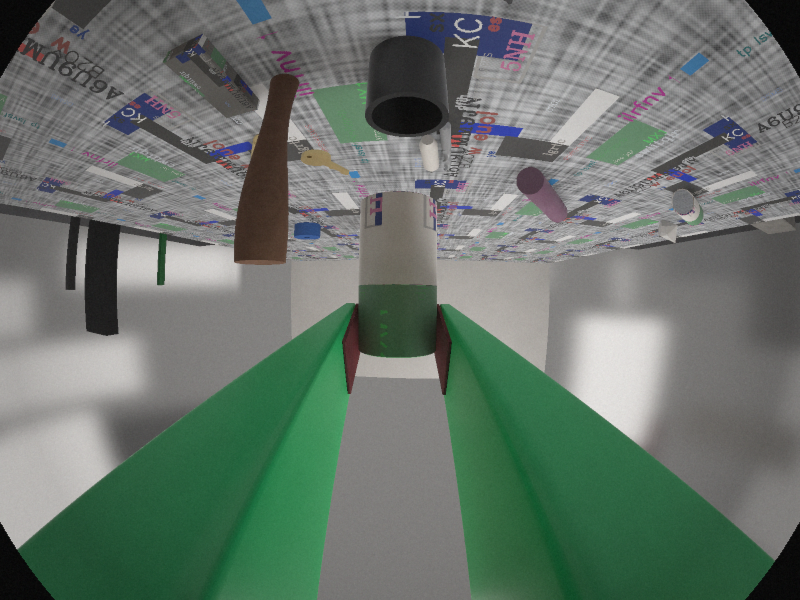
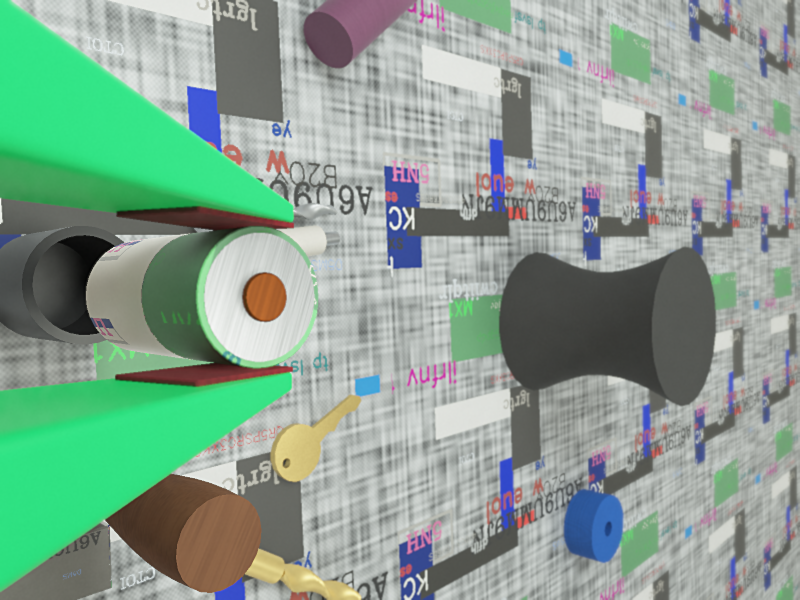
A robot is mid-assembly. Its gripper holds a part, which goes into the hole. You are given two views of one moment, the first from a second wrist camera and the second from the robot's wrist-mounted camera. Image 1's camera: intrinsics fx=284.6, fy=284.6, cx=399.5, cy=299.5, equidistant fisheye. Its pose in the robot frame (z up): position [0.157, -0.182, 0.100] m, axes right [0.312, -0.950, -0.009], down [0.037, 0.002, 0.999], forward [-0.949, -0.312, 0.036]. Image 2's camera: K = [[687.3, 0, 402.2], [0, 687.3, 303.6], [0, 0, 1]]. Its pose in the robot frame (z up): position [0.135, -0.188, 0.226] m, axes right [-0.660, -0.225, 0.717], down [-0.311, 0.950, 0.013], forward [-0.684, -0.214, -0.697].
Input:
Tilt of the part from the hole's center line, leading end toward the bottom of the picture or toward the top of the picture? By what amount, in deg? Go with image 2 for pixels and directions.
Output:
0°
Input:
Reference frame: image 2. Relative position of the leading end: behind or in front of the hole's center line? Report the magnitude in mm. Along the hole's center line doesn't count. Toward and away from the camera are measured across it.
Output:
in front, 1.6 mm
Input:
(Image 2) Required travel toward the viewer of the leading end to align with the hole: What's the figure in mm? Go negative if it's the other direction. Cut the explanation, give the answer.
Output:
-1.6
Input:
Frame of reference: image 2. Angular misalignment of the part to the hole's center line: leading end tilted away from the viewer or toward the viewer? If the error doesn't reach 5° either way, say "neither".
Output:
neither
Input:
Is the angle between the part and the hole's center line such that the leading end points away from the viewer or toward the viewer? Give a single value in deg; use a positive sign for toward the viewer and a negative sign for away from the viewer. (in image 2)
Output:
-1
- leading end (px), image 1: [398, 203]
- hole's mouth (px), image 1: [407, 117]
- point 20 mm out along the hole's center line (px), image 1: [406, 161]
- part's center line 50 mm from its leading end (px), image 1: [397, 350]
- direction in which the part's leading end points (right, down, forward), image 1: [0.01, -1.00, -0.02]
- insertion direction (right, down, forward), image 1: [0.01, -1.00, -0.04]
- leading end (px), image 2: [142, 296]
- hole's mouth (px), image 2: [86, 285]
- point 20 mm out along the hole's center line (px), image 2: [117, 284]
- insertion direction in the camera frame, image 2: [-0.72, -0.01, 0.70]
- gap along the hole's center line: 37.2 mm
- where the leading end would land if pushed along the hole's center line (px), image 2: [80, 295]
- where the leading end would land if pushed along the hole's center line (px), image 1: [399, 114]
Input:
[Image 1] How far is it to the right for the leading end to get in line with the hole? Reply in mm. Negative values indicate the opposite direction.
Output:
2.8
